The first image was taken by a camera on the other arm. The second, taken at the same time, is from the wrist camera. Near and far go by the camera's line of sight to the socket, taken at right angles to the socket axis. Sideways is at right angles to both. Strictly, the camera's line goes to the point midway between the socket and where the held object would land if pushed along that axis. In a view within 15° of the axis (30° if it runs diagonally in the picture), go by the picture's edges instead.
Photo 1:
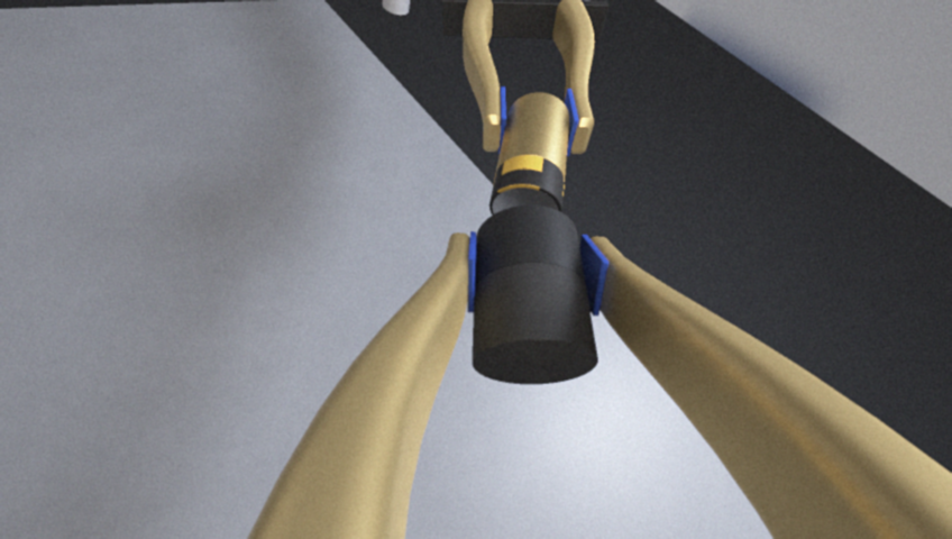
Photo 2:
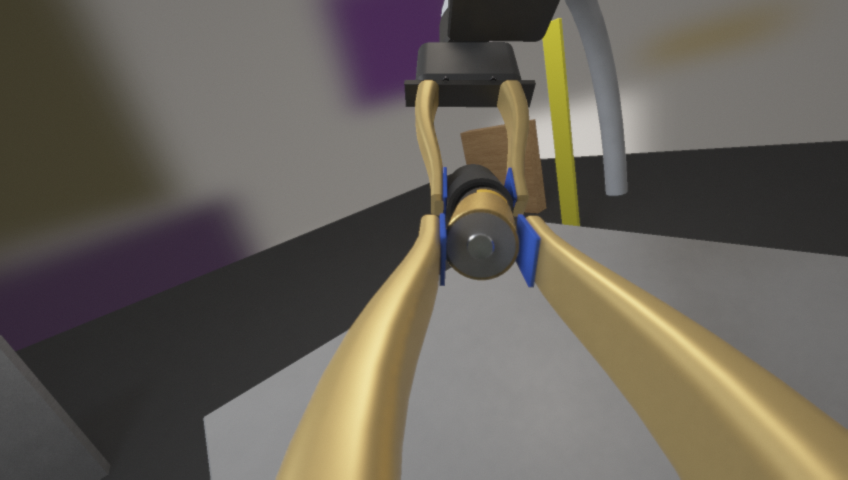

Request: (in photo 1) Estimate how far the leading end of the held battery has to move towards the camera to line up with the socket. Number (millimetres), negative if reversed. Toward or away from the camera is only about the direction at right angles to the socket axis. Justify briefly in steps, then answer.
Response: Photo 1: tip at [524, 211], socket at [525, 240]
Photo 2: tip at [483, 214], socket at [480, 211]
Let g be the gap along the axis, d the offset away from photo 1's camera, and s the offset to the right in photo 1
s ≈ 0.4 mm
In photo 1 it looks 10.5 mm out along the axis: 0.78 g - 0.63 d = 10.5
In photo 2 it looks 1.9 mm out along the axis: 0.31 g + 0.78 d - 0.54 s = 1.9
Solving: g = 11.8 mm, d = -2.0 mm
Answer: -2.0
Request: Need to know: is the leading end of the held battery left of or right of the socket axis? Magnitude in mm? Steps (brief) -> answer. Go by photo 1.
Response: Tip at [524, 211], socket at [525, 240]
Gap along the axis ≈ 11.8 mm
Pushed straight in, it lands at [526, 236]
Its miss has a component of 1.2 px right
Scale that way ≈ 2.95 px/mm
Offset = 1.2 / 2.95 = 0.4 mm
Answer: right, 0.4 mm
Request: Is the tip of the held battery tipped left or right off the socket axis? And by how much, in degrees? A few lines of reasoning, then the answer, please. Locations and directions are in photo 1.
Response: Tip at [524, 211]
50 mm back along its center line: [538, 120]
If it were straight, that would be at [518, 126]
The difference has a component of 19.4 px right
At about 2.36 px/mm, that's 19.4 / 2.36 = 8.2 mm
Its tail end leans asin(8.2 / 50) = 9° that way, so its tip points left
Answer: left, 9°
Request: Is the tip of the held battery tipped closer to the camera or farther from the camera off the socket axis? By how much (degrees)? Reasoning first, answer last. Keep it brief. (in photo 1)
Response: Tip at [524, 211]
50 mm back along its center line: [538, 120]
If it were straight, that would be at [518, 126]
The difference has a component of 5.1 px closer to the camera
At about 2.06 px/mm, that's 5.1 / 2.06 = 2.5 mm
Its tail end leans asin(2.5 / 50) = 3° that way, so its tip points farther from the camera
Answer: farther, 3°
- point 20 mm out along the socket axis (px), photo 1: [522, 199]
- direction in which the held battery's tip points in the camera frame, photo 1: [-0.18, 0.85, -0.50]
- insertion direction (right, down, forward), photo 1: [-0.02, 0.82, -0.57]
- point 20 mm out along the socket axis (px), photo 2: [485, 223]
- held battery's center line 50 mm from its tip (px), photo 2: [480, 246]
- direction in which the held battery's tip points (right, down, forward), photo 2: [0.19, -0.29, 0.94]
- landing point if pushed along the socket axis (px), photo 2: [480, 207]
